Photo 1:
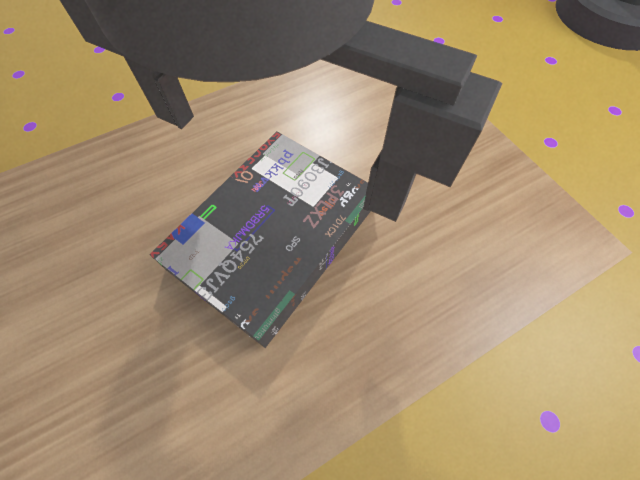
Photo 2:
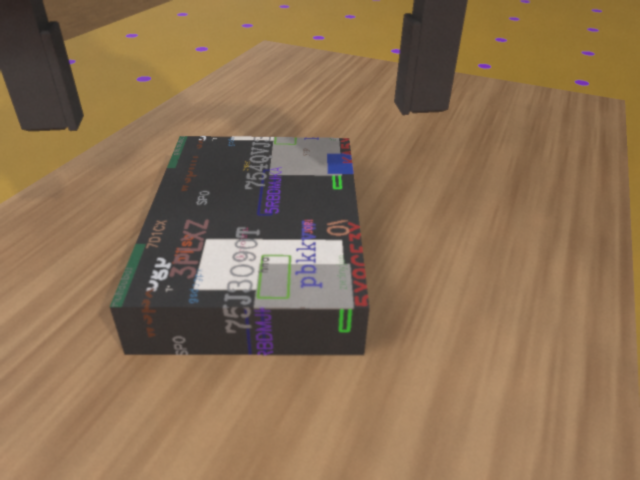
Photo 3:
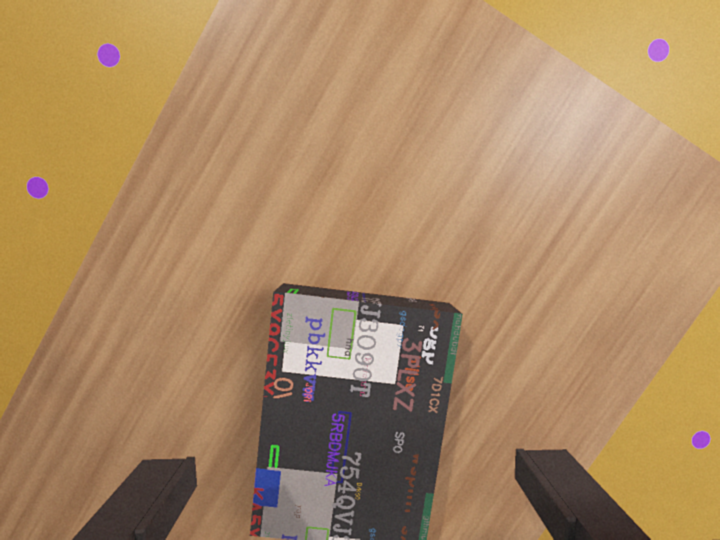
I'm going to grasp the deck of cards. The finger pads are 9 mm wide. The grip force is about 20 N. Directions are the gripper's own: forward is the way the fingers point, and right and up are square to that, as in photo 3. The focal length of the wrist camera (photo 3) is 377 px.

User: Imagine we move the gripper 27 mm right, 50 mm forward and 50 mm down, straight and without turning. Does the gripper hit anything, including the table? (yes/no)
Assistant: yes

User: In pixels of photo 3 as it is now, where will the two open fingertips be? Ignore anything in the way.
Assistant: (318, 501) and (524, 495)

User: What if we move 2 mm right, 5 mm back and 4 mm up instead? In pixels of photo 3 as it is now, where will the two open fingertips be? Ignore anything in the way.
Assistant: (197, 467) and (530, 458)

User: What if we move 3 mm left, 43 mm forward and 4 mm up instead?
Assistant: (234, 389) and (461, 384)

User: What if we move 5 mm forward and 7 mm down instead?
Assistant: (205, 482) and (506, 474)

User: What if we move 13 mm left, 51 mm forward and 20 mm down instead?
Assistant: (218, 434) and (429, 429)

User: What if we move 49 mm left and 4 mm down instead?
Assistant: (19, 489) and (339, 480)

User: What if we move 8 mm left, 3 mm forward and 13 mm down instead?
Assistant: (176, 506) and (482, 498)

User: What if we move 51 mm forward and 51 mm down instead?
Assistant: (254, 502) and (459, 497)
